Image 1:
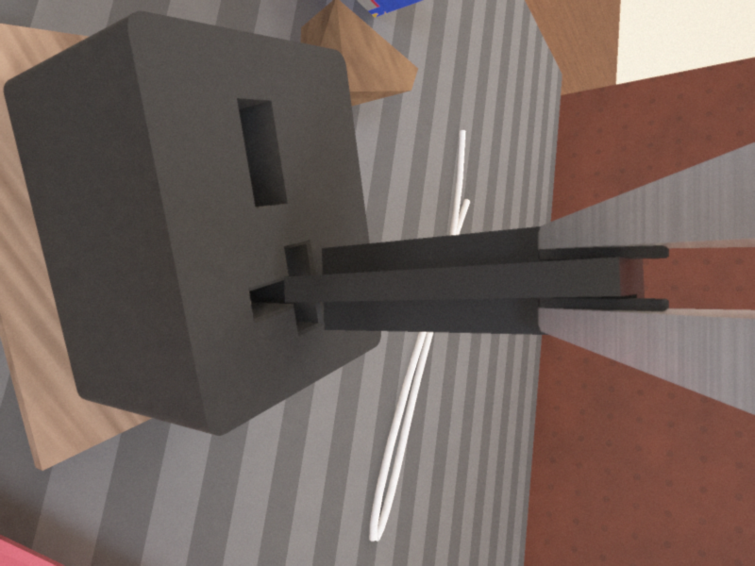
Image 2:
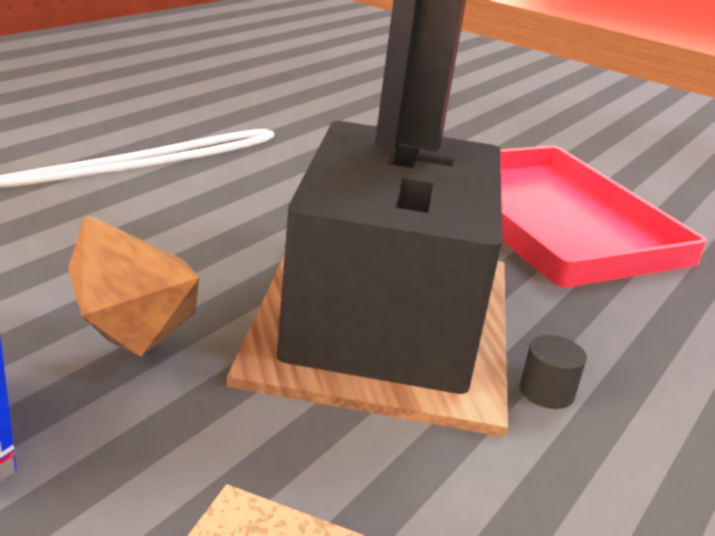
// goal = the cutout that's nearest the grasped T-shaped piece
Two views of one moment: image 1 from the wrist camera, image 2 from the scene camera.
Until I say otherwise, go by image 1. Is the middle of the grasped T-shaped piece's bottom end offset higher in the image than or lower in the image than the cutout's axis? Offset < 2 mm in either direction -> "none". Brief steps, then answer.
Tip at x=314, y=289, cutout at x=286, y=293
Gap along the axis ≈ 5.9 mm
Pushed straight in, it lands at x=299, y=288
Its miss has a component of 5.2 px toward the top of the picture
Scale that way ≈ 3.44 px/mm
Offset = 5.2 / 3.44 = 1.5 mm
Answer: none
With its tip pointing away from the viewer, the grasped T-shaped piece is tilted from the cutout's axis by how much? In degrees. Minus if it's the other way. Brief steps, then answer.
If it were straight, the grasped T-shaped piece would be seen about 48° from end-on
It's seen about 47° from end-on
Its tail end leans 48 - 47 = 1° toward the viewer, so its tip points away from the viewer
Answer: 1
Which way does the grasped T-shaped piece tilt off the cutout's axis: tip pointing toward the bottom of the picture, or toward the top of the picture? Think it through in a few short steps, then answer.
Tip at x=314, y=289
50 mm back along its center line: x=474, y=282
If it were straight, that would be at x=475, y=291
The difference has a component of 8.6 px toward the top of the picture
At about 4.29 px/mm, that's 8.6 / 4.29 = 2.0 mm
Its tail end leans asin(2.0 / 50) = 2° that way, so its tip points toward the bottom of the picture
Answer: down
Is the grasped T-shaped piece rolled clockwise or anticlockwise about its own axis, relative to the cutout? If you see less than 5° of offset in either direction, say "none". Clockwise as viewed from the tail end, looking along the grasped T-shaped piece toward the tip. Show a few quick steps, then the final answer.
Across its tip, its midline runs from x=313, y=247 to x=316, y=330
Matched to the cutout, that would run from x=307, y=248 to x=322, y=329
So it's rolled about 13° clockwise
Answer: clockwise
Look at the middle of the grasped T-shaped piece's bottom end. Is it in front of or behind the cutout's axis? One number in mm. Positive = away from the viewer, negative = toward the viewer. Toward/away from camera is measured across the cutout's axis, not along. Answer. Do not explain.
5.5
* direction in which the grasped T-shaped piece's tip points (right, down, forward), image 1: [-0.81, 0.04, 0.59]
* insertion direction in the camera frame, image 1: [-0.81, 0.00, 0.58]
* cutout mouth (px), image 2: x=422, y=157
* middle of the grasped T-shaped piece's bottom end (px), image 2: x=411, y=142
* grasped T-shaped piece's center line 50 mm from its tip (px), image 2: x=429, y=23
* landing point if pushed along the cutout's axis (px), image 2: x=409, y=155
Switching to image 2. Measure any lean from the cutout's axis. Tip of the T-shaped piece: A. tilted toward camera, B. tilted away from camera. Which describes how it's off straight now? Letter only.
B
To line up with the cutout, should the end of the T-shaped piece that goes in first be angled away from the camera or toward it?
toward
